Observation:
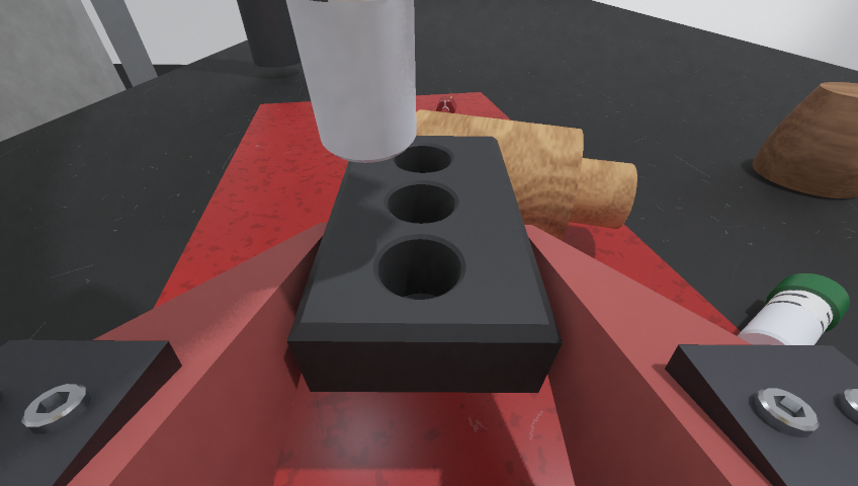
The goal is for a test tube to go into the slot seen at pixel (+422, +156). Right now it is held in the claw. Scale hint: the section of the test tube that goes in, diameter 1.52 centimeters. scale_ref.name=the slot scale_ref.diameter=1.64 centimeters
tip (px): x=369, y=137
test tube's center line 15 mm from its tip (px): x=356, y=35
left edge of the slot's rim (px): x=393, y=157
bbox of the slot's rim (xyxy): [393, 143, 451, 171]
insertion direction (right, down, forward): [-0.01, 0.74, 0.67]
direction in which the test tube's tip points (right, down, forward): [-0.01, 0.66, 0.75]
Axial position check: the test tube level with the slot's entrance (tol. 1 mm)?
no
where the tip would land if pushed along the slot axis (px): x=380, y=243
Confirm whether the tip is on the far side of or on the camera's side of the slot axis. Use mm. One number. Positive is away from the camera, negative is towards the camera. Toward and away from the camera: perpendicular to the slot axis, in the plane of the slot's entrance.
-36
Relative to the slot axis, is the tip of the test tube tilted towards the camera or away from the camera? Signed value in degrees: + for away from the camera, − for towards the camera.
6
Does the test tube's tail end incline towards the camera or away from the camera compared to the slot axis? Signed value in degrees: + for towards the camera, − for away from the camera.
6
